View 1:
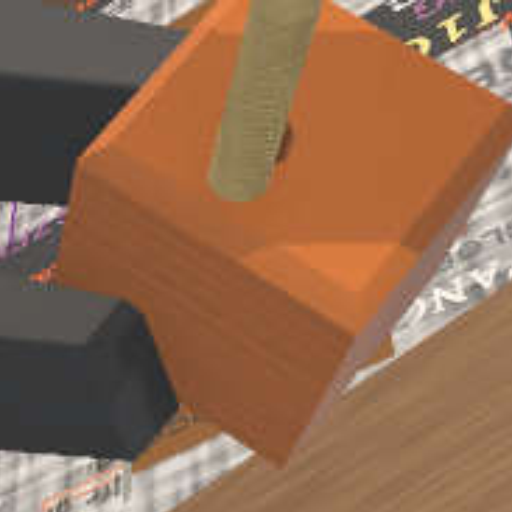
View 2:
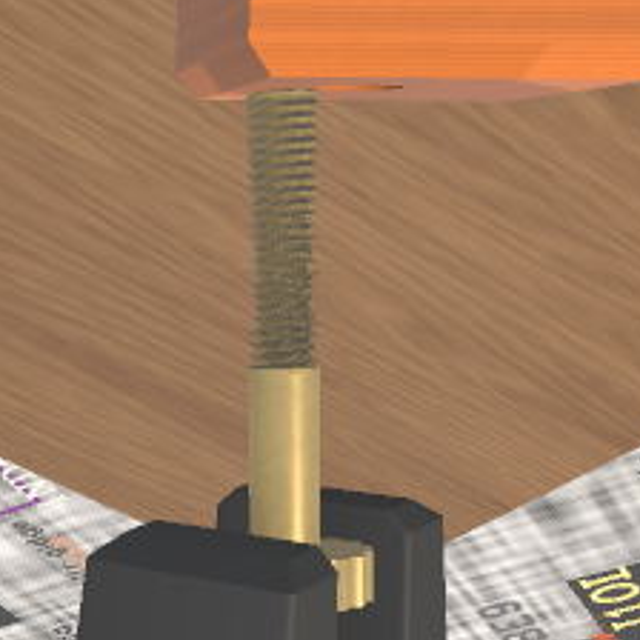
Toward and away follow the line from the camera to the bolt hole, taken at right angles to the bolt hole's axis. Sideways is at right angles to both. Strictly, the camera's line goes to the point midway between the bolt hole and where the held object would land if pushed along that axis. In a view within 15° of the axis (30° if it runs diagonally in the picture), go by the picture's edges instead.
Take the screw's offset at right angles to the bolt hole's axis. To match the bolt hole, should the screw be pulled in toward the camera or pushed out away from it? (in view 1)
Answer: Pushed out
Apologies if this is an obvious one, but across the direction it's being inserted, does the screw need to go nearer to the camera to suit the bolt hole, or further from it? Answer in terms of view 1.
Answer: further
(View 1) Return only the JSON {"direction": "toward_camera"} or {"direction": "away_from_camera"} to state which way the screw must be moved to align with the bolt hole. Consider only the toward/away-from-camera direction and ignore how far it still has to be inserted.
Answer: {"direction": "away_from_camera"}
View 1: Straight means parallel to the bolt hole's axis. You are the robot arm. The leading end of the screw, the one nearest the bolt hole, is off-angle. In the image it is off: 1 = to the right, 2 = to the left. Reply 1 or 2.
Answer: 1
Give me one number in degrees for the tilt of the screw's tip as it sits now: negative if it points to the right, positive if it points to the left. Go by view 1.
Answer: -3°
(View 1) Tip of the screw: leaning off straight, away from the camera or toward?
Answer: Toward
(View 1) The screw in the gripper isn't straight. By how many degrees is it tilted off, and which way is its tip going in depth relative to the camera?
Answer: 4°, tip toward the camera
